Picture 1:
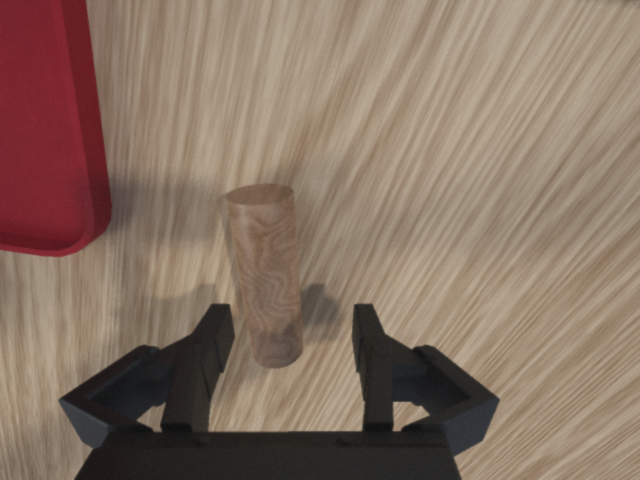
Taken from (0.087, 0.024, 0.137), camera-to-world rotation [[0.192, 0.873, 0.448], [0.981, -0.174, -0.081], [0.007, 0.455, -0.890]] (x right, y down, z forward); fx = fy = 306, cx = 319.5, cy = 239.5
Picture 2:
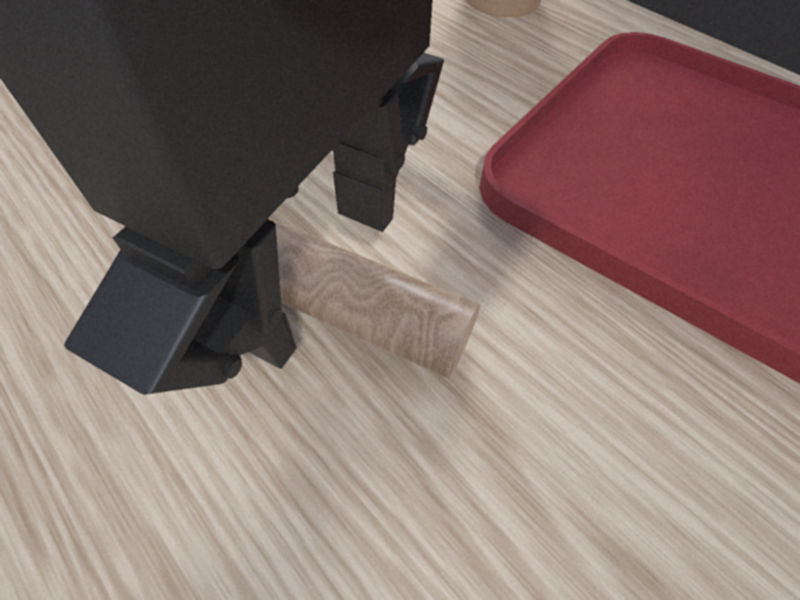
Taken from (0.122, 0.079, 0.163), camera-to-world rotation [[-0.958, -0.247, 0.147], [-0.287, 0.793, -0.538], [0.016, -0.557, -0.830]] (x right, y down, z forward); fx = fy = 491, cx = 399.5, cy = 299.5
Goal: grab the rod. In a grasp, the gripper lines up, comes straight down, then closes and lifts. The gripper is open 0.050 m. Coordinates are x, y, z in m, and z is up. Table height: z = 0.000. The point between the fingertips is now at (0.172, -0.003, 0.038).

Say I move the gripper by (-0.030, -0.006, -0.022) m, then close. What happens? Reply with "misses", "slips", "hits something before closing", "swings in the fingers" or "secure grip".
secure grip
